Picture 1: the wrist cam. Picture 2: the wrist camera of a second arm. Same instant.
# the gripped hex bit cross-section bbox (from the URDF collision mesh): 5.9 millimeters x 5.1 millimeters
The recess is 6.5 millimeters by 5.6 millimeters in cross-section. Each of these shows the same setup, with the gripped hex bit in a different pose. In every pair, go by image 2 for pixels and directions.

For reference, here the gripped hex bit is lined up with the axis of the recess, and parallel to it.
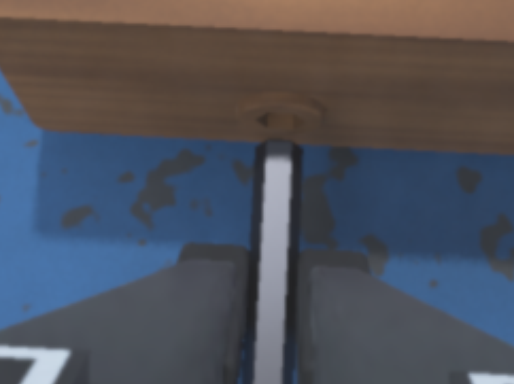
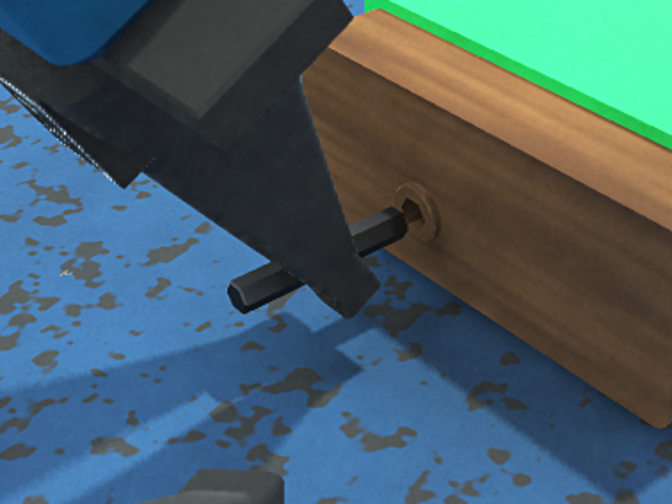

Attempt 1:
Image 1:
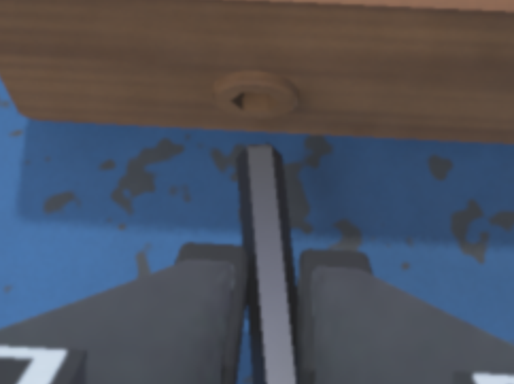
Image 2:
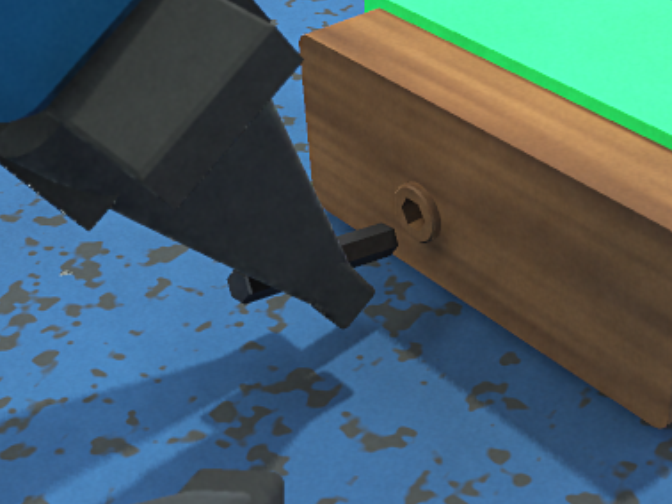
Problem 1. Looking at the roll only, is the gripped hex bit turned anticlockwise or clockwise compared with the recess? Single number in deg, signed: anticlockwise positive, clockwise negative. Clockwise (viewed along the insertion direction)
0
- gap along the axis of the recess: 6.5 mm

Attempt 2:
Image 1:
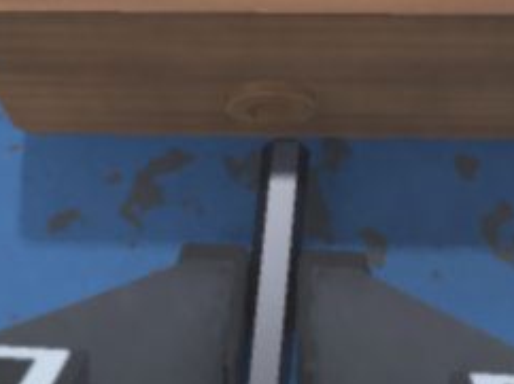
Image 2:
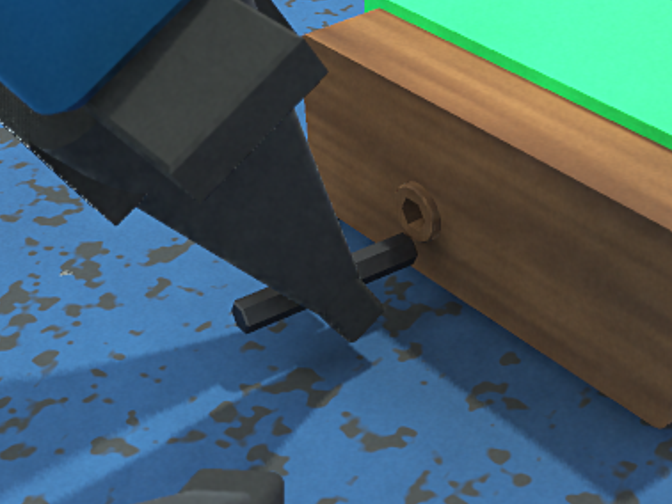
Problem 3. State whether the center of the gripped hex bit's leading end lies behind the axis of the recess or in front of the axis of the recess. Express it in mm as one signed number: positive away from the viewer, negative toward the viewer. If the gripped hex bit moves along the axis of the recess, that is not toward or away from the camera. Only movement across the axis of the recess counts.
1.6
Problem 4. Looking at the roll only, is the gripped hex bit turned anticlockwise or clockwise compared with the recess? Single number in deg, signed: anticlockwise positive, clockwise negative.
0
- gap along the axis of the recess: 2.6 mm
